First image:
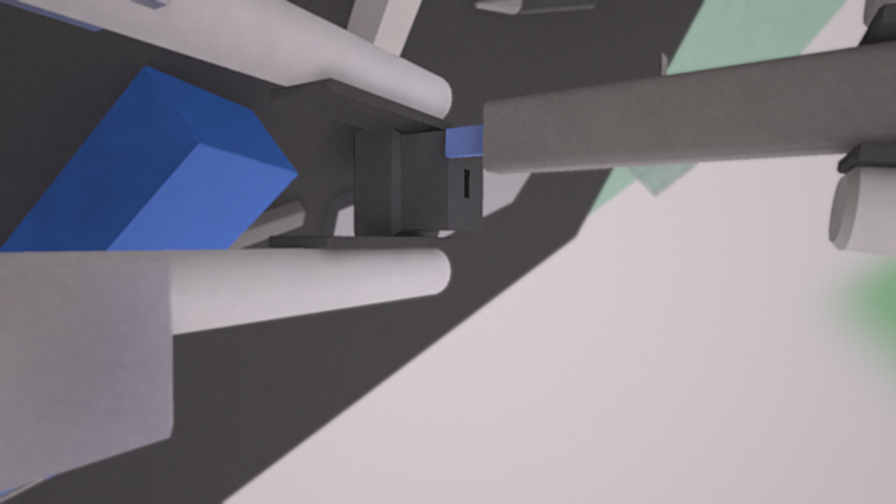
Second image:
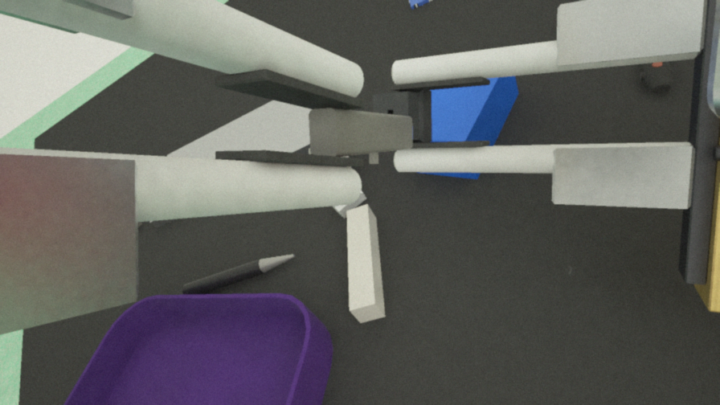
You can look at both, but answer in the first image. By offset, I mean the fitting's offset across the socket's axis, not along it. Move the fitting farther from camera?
Yes
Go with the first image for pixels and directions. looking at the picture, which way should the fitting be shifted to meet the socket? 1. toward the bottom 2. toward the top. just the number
1
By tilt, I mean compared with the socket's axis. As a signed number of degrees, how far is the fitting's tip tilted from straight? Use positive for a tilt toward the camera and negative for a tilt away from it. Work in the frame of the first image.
-6°
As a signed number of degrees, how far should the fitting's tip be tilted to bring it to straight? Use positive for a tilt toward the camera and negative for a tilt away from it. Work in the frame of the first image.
+6°
